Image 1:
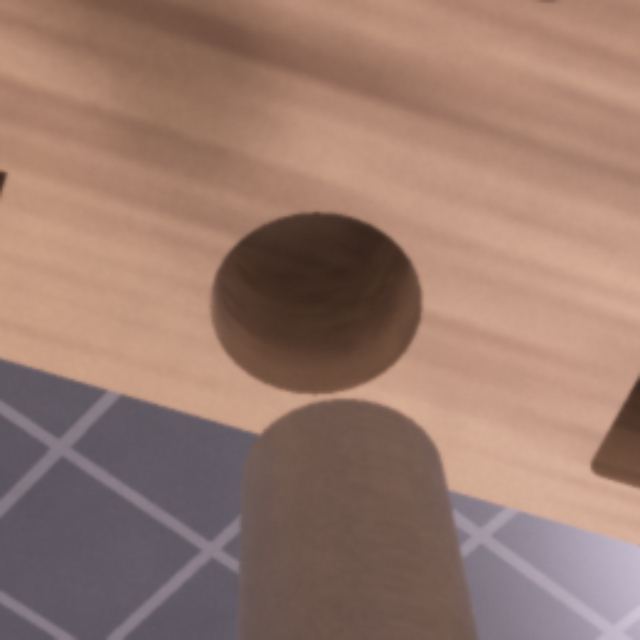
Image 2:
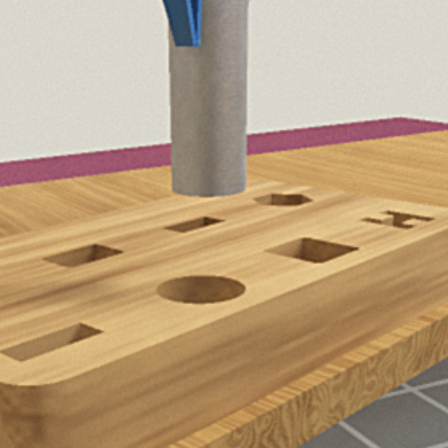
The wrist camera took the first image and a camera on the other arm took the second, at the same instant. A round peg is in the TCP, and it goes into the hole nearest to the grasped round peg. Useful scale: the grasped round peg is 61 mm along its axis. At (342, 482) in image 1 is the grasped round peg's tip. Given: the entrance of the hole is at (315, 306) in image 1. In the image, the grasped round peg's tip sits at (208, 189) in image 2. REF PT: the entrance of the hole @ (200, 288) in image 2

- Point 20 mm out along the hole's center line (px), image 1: (324, 420)
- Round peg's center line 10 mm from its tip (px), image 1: (350, 564)
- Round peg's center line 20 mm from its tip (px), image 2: (208, 107)
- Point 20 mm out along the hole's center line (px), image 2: (199, 214)
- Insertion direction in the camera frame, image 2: [0.02, 0.91, 0.41]
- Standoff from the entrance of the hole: 26.4 mm
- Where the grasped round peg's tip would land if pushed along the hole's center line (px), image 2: (209, 288)
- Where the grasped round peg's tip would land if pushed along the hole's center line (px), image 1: (328, 320)

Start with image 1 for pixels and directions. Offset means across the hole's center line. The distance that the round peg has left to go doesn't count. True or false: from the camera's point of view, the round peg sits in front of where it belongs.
False

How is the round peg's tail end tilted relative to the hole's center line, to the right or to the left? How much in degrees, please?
0°

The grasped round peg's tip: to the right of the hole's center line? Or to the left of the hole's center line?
Right

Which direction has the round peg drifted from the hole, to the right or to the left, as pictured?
It has drifted to the right.
